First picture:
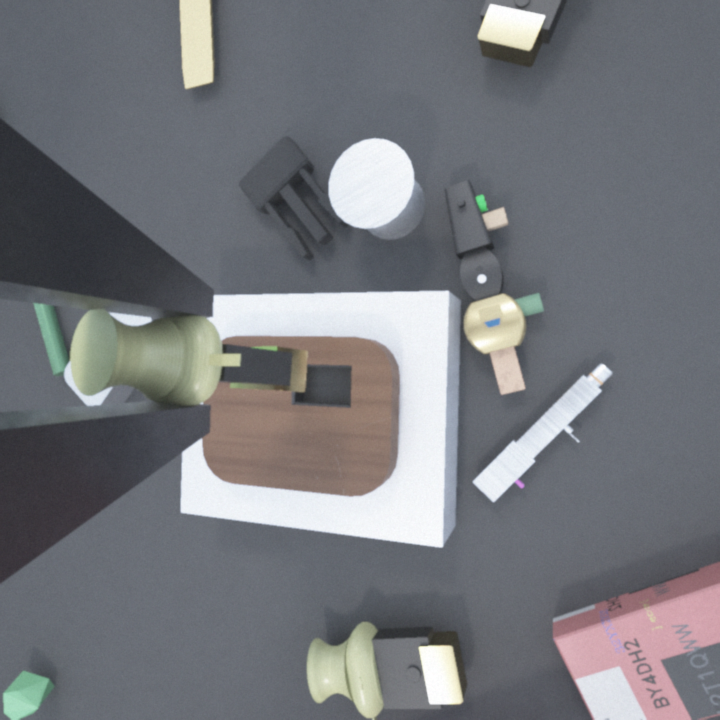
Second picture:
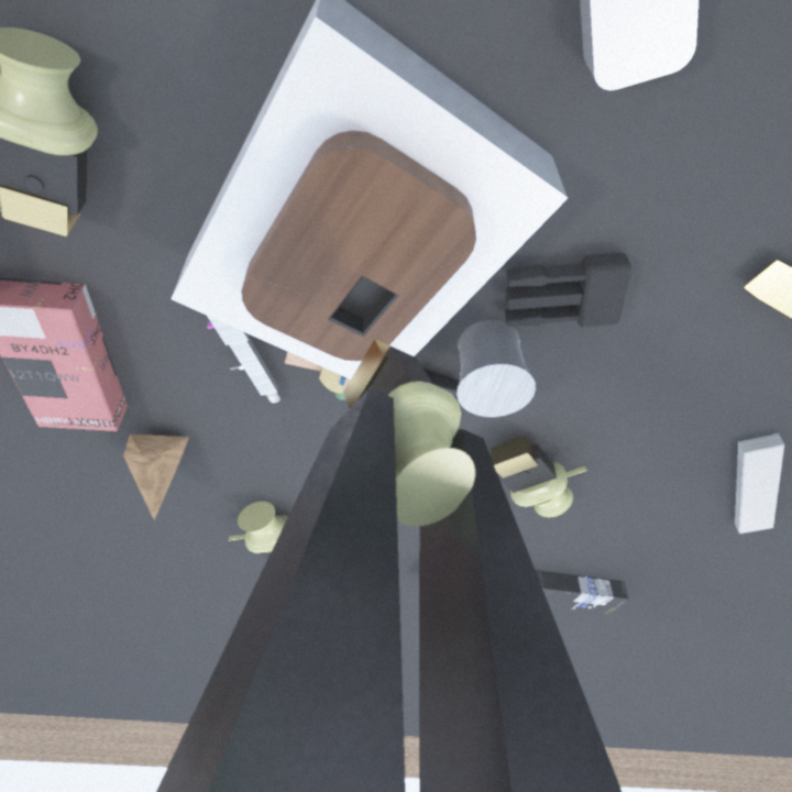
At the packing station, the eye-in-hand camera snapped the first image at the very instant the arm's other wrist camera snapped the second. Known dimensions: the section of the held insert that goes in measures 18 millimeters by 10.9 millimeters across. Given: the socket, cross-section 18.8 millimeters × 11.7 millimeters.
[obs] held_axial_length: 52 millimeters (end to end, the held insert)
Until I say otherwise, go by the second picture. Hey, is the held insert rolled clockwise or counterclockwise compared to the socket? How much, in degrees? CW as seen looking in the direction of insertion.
0°

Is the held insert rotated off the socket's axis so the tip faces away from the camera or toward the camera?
Away

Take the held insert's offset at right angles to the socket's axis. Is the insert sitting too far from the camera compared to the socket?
Yes

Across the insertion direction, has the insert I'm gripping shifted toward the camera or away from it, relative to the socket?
It has shifted away from the camera.

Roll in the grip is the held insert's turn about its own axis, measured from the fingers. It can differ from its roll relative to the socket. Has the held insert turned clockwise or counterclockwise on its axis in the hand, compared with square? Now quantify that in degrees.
Counterclockwise, 1°

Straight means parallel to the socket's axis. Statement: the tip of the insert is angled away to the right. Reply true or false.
false
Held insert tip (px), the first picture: (284, 371)
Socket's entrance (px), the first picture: (321, 385)
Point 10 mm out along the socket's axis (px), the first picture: (307, 386)
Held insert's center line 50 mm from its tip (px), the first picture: (100, 352)
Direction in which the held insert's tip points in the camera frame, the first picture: [0.65, 0.09, 0.76]
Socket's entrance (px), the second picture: (362, 307)
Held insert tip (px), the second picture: (374, 371)
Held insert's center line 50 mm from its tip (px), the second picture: (429, 483)
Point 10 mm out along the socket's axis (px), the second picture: (361, 329)
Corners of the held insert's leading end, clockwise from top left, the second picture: (374, 339), (404, 353), (374, 401), (343, 389)
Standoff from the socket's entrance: 24.9 mm
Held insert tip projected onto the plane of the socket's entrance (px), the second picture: (375, 313)
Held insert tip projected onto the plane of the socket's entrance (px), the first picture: (320, 370)
